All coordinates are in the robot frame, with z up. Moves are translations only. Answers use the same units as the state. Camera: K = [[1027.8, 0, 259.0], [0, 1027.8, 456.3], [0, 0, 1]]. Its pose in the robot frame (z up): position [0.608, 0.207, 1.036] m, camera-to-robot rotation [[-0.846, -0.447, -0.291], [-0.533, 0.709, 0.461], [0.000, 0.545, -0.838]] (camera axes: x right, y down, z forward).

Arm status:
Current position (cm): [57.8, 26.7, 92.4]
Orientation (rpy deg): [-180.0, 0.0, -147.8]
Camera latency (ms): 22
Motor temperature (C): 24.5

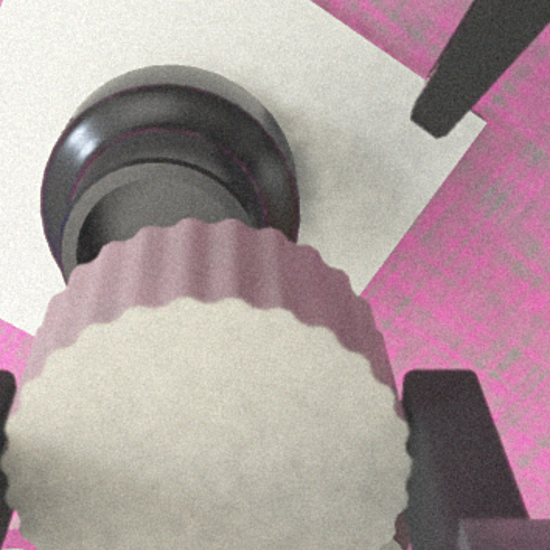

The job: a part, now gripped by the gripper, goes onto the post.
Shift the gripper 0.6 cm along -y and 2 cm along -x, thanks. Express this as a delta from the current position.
[-2.0, -0.6, 0.0]
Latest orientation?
[-180.0, 0.0, -147.8]
